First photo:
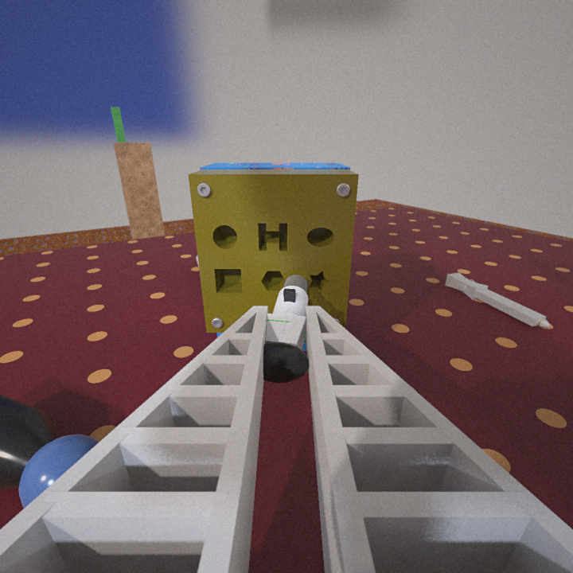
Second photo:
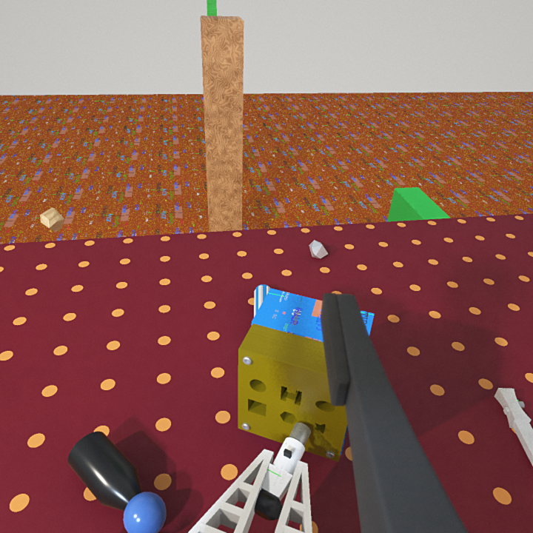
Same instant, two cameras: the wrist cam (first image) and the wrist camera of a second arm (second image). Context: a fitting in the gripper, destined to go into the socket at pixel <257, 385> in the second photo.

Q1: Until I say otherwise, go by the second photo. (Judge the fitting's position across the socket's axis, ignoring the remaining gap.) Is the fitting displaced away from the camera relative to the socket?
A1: Yes

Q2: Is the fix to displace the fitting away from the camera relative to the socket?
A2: No

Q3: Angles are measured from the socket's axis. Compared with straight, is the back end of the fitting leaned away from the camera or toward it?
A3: Away from the camera

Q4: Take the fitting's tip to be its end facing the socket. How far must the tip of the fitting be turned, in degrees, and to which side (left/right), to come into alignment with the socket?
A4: 6.9 degrees, left

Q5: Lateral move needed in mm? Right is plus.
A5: -32 mm

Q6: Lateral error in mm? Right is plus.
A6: 32 mm

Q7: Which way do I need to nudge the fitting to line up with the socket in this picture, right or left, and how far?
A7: Left, 32 mm
